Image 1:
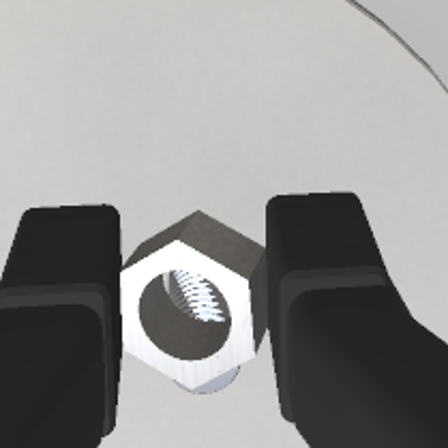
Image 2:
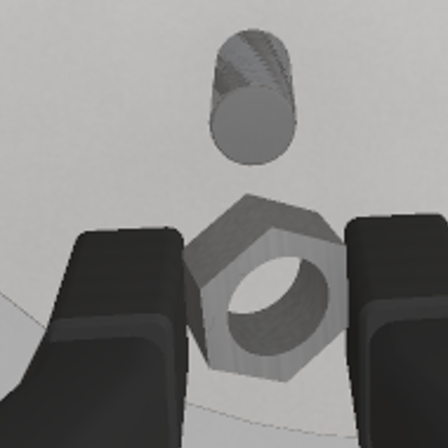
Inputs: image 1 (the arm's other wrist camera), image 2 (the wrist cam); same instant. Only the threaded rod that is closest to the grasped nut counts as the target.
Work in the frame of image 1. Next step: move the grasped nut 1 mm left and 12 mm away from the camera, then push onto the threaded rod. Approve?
Not yet. Tilt the grasped nut's rear end 18 degrees right and 3 degrees away from the camera, pivoting on its leading end. Then make that move, and guide it straight on.
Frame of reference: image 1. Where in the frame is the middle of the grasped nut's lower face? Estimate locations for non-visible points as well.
(205, 279)
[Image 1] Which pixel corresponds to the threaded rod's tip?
(204, 362)
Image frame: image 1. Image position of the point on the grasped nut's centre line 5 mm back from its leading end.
(190, 305)
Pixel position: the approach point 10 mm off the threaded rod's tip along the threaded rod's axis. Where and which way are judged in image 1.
(206, 427)
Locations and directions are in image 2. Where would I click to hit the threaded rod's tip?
(253, 126)
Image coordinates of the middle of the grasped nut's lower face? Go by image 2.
(253, 267)
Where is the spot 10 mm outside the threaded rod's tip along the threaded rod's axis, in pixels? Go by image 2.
(253, 172)
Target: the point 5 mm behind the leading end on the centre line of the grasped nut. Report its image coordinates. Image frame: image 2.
(271, 295)
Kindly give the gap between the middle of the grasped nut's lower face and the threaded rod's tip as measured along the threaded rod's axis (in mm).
4 mm
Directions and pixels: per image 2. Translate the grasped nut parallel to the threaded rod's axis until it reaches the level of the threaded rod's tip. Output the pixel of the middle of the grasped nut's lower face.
(253, 246)
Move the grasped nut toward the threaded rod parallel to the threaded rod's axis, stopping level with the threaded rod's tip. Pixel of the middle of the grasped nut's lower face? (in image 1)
(205, 260)
